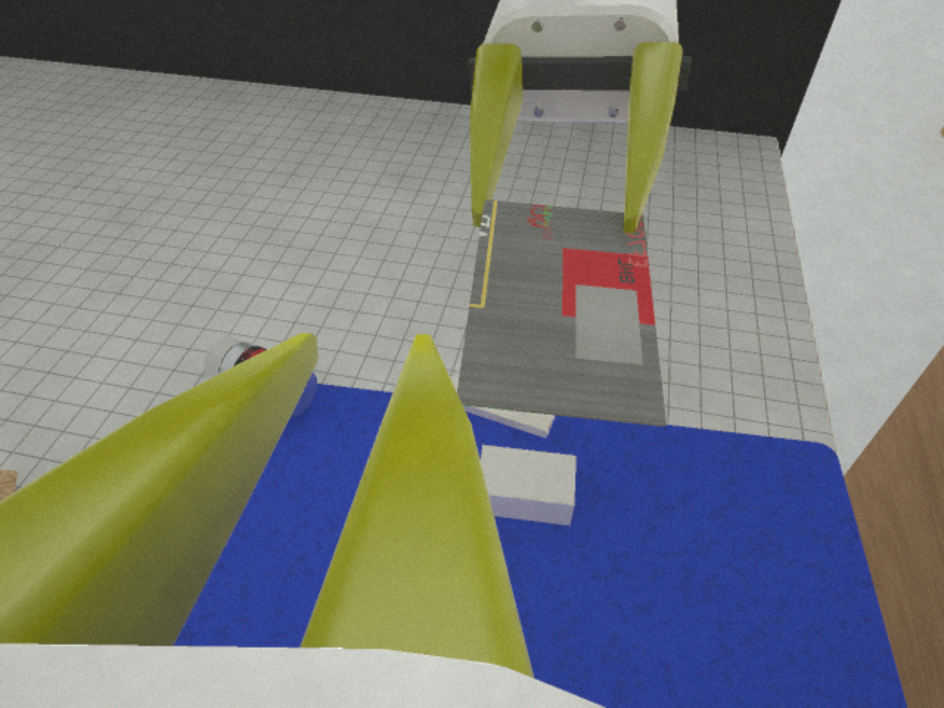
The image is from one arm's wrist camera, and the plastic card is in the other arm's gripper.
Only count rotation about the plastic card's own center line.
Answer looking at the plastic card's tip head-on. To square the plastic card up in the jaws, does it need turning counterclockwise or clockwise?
counterclockwise

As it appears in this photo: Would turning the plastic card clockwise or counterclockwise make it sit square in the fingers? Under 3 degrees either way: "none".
counterclockwise

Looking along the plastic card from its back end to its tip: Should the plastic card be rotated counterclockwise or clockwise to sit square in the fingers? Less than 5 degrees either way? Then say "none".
clockwise
